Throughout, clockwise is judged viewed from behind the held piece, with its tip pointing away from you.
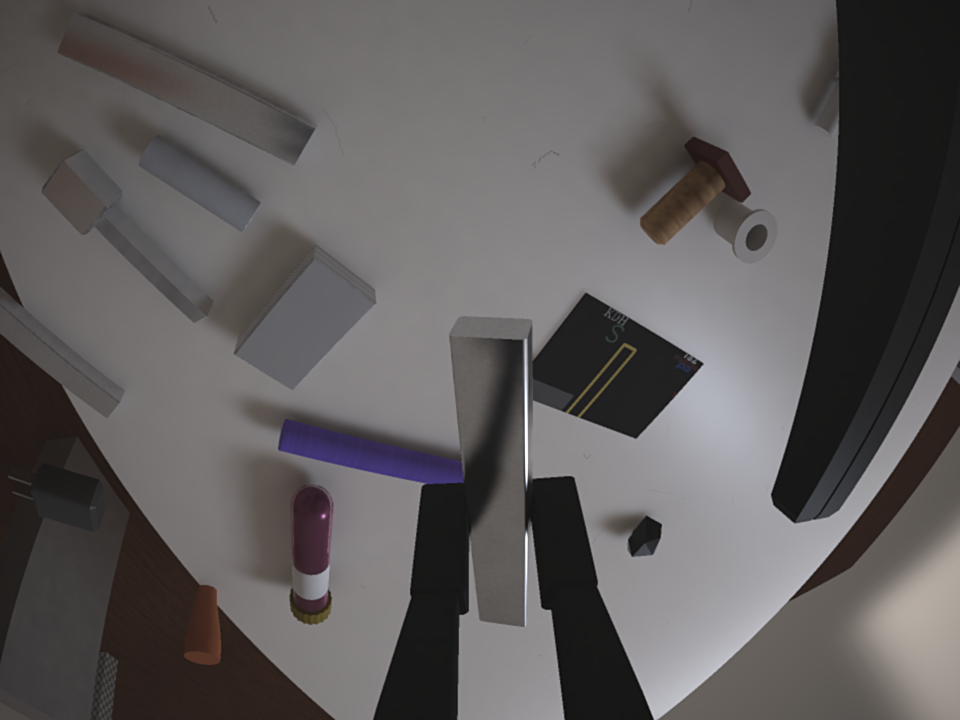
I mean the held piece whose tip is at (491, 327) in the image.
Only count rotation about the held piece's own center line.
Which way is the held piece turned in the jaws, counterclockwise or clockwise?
Counterclockwise
